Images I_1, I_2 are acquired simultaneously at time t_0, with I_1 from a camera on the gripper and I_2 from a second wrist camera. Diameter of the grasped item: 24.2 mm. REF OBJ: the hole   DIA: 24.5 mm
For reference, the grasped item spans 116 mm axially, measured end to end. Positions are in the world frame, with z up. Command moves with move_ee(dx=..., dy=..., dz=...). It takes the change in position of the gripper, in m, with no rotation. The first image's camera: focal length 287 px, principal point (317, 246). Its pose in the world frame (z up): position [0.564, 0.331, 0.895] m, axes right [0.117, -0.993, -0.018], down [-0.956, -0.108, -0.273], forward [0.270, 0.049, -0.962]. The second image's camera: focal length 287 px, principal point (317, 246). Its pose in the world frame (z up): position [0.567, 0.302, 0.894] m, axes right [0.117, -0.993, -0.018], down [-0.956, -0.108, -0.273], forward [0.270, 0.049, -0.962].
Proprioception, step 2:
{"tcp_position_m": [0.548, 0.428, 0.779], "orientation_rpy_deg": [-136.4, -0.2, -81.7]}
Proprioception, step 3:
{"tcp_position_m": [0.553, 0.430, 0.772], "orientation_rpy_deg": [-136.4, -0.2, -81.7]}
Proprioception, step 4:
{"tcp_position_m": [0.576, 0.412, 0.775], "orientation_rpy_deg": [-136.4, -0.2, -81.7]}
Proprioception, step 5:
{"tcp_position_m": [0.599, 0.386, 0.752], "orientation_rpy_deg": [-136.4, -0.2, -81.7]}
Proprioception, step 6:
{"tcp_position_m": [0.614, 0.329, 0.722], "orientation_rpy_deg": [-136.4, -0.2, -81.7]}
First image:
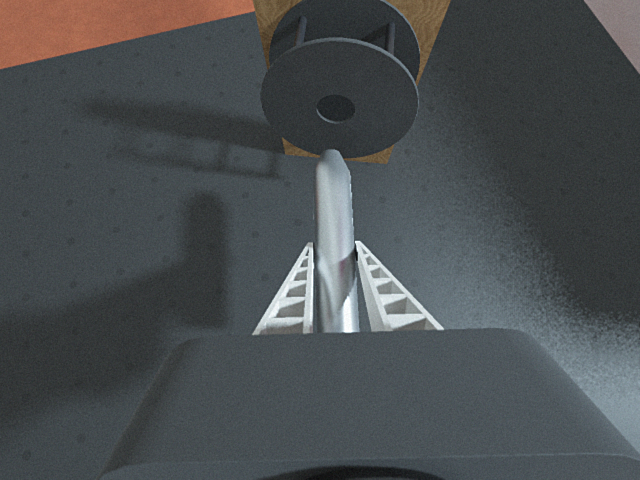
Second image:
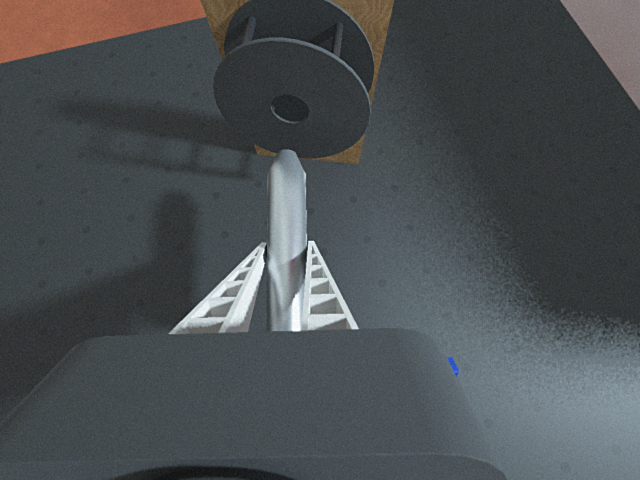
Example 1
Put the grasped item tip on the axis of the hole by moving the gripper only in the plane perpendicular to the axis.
move_ee(dx=0.000, dy=-0.001, dz=0.014)
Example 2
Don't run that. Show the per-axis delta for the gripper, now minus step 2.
[0.066, -0.099, -0.057]
